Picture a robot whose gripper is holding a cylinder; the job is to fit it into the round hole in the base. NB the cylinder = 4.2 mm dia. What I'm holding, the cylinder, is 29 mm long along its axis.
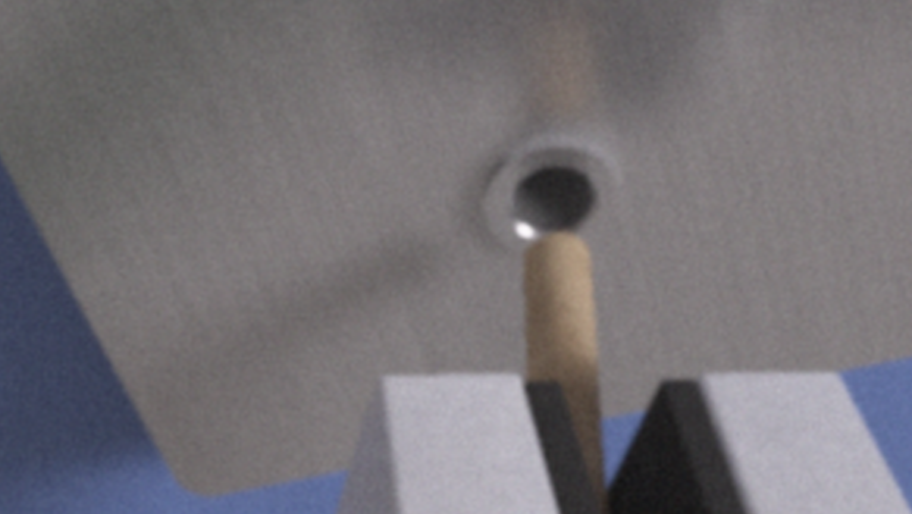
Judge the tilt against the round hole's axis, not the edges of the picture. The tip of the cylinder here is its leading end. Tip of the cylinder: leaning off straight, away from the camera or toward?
Toward
